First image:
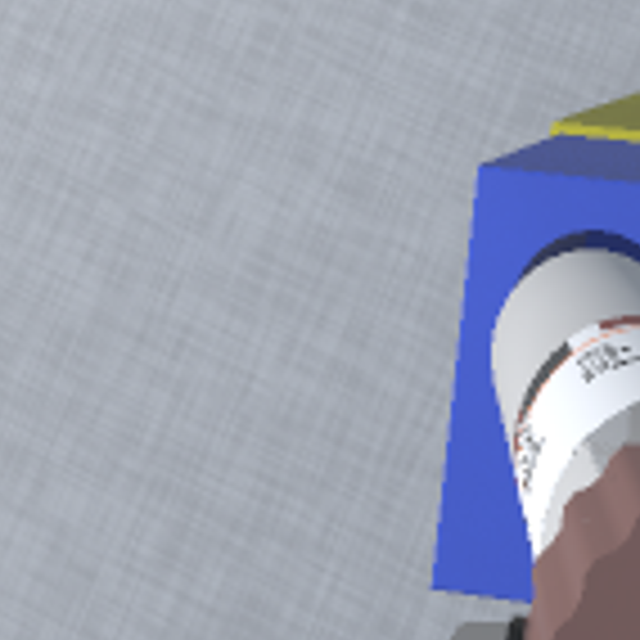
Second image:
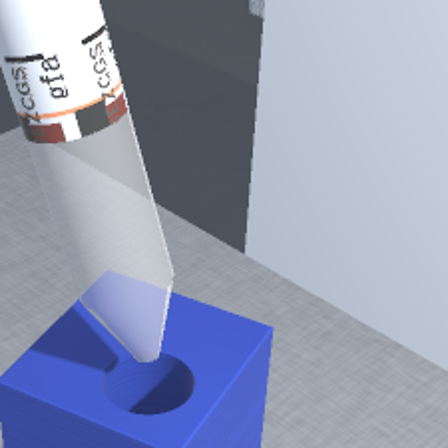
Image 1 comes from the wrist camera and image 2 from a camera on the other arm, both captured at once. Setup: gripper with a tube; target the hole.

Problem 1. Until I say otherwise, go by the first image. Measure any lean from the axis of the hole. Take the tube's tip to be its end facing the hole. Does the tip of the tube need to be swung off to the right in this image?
Yes.
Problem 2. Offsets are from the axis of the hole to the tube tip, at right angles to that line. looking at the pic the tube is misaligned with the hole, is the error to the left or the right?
to the left
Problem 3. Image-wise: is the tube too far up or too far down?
Too far up
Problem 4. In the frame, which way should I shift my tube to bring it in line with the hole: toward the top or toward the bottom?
bottom
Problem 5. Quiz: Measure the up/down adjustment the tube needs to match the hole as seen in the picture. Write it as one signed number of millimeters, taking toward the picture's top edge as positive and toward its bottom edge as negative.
-2.4 mm
